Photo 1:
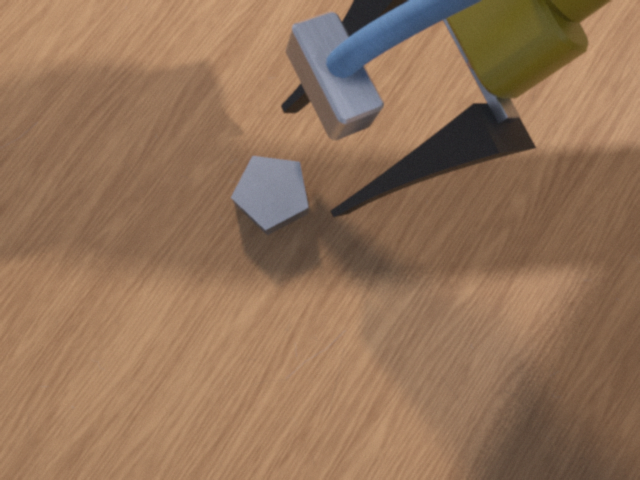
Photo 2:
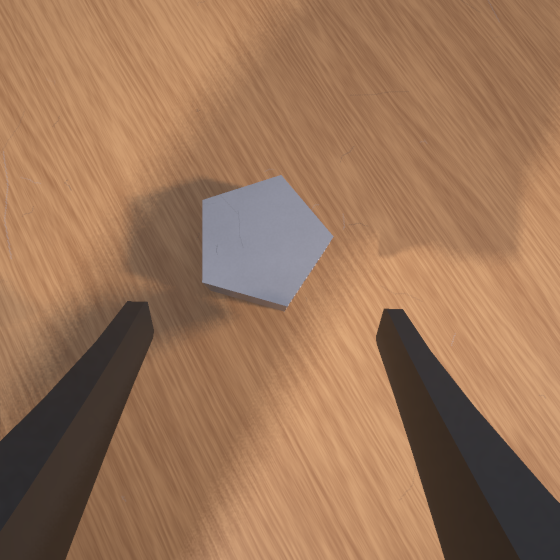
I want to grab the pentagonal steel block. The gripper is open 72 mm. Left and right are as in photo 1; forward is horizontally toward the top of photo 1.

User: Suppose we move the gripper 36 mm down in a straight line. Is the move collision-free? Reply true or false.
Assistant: false
